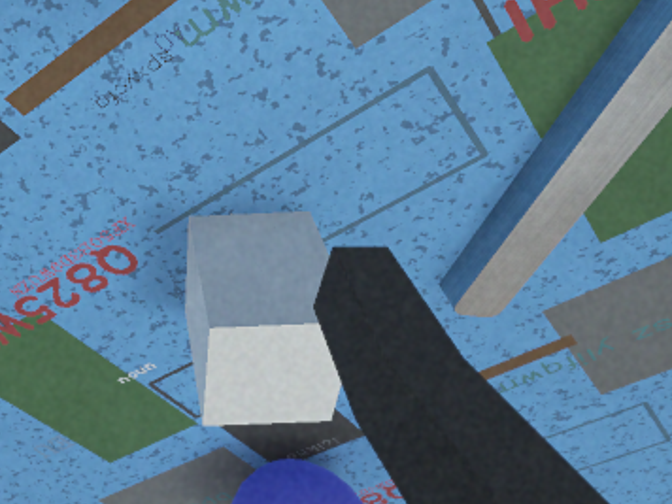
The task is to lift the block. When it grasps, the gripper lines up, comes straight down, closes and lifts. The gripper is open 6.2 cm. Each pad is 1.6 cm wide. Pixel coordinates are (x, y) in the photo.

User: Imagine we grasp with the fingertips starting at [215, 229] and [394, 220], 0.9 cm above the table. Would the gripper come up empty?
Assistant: Yes.
